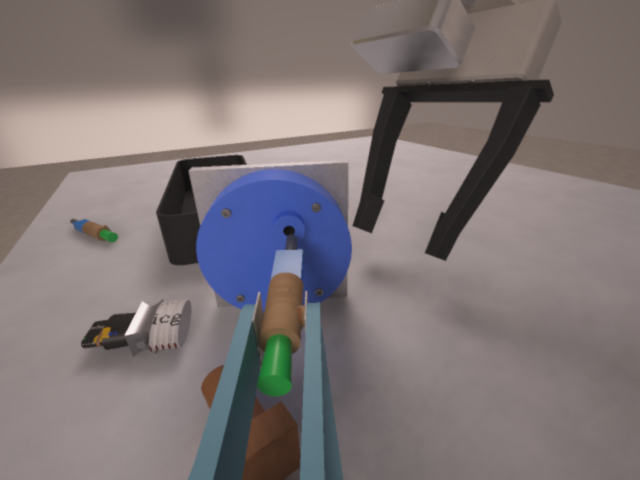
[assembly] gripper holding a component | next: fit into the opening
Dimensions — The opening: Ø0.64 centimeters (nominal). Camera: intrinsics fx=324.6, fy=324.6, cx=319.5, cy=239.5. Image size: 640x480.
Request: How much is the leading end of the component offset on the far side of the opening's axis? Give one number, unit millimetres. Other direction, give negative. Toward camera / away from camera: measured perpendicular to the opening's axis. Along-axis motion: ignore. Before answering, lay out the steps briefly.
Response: Tip at (292, 239), opening at (289, 231)
Gap along the axis ≈ 6.8 mm
Pushed straight in, it lands at (291, 233)
Its miss has a component of 2.8 px away from the camera
Scale that way ≈ 1.64 px/mm
Offset = 2.8 / 1.64 = 1.7 mm
Answer: 1.7
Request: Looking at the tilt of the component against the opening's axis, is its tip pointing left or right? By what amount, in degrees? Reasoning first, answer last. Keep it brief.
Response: Tip at (292, 239)
50 mm back along its center line: (284, 303)
If it were straight, that would be at (294, 294)
The difference has a component of 10.6 px left
At about 2.51 px/mm, that's 10.6 / 2.51 = 4.2 mm
Its back end leans asin(4.2 / 50) = 5° that way, so its tip points right
Answer: right, 5°
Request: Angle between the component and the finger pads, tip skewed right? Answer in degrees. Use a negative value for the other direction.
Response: 0
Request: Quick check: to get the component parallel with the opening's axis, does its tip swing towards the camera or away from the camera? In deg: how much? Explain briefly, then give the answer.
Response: If it were straight, the component would be seen about 26° from end-on
It's seen about 32° from end-on
Its back end leans 32 - 26 = 6° away from the camera, so its tip points towards the camera
Answer: away, 6°
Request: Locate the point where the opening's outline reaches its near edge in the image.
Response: (288, 225)
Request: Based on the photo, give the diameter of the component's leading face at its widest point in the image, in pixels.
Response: 12 px
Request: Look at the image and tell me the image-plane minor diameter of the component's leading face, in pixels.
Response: 10 px
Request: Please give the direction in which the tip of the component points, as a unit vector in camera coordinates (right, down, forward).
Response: [-0.01, -0.52, 0.85]
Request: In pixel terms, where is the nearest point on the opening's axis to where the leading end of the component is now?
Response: (289, 236)
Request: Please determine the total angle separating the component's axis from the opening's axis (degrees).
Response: 7°
